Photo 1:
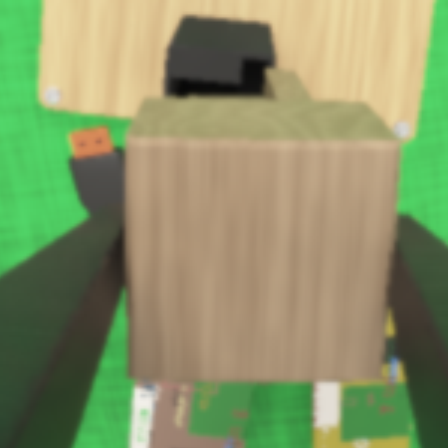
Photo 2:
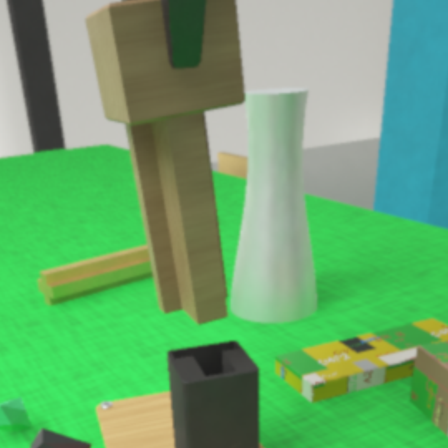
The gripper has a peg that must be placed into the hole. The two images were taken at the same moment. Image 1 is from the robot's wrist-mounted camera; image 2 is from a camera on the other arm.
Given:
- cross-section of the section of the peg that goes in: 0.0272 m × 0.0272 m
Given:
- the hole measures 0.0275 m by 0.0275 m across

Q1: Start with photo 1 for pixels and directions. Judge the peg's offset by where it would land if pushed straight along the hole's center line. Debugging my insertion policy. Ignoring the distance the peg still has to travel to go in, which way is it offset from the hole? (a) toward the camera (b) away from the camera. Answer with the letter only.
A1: a
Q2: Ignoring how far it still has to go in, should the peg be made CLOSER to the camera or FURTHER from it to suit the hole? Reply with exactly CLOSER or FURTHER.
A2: FURTHER
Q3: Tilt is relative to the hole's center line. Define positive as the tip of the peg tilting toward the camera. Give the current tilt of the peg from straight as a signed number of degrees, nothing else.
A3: -5.1
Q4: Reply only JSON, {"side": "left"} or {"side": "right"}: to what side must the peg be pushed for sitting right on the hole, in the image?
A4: {"side": "left"}
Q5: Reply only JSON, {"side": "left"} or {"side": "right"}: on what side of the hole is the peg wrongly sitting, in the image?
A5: {"side": "right"}
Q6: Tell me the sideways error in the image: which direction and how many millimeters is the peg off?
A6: Right, 6.8 mm
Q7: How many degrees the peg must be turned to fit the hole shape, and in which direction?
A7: 4.0° clockwise
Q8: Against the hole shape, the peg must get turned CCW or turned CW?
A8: CW
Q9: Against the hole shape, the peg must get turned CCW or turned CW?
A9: CW
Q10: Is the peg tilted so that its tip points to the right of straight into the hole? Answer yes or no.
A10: no
